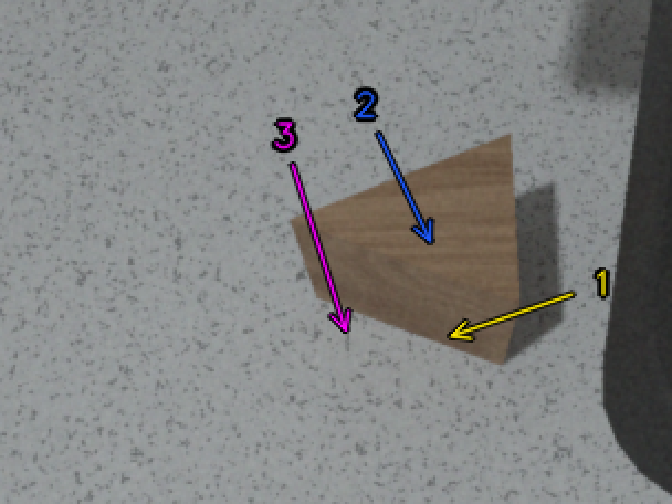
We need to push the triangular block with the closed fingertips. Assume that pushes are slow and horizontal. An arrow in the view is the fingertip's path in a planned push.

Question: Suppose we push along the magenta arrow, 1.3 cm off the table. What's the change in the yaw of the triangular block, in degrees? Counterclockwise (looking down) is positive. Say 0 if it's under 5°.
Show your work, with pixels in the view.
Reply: The push goes from (292, 164) to (345, 330).
In the view, it goes mostly down.
The center of mass is at (439, 260). Projected to the push's height, it's at (438, 273).
The push's line passes left of the center of mass.
Pushing down, left of the center of mass, turns it counterclockwise.
Answer: 53
